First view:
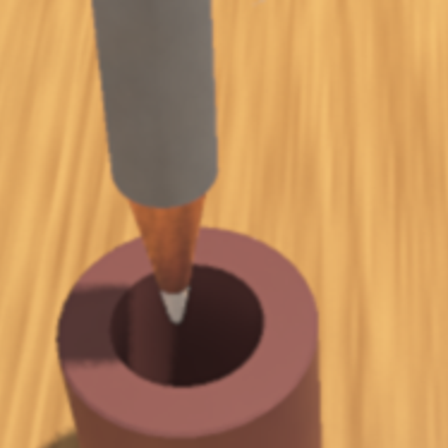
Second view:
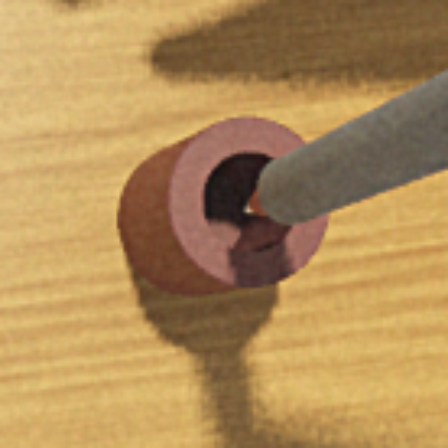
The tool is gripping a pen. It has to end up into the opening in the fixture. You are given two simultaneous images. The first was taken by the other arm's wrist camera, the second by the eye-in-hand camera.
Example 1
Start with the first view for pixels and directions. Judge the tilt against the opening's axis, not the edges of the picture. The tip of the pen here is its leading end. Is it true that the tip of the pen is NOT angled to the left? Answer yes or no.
no
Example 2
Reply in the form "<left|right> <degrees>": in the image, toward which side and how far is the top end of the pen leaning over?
right 2
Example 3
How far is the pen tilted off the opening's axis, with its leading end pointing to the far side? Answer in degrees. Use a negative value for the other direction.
-1
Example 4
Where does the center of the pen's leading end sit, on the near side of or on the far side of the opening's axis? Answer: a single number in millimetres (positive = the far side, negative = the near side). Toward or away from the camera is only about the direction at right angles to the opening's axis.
0.9
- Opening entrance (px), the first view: [187, 324]
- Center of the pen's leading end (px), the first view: [176, 318]
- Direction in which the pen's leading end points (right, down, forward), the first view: [-0.01, 0.65, 0.76]
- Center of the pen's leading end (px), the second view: [248, 209]
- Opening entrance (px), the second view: [250, 201]
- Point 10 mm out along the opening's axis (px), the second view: [269, 195]
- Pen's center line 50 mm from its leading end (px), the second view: [348, 164]
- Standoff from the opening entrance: 0.2 mm
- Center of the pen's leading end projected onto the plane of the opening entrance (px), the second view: [247, 209]
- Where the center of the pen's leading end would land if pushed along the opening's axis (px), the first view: [176, 319]
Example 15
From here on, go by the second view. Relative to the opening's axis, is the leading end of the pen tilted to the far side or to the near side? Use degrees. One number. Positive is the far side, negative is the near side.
1
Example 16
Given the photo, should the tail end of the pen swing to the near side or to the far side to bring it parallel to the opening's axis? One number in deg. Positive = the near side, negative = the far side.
-1
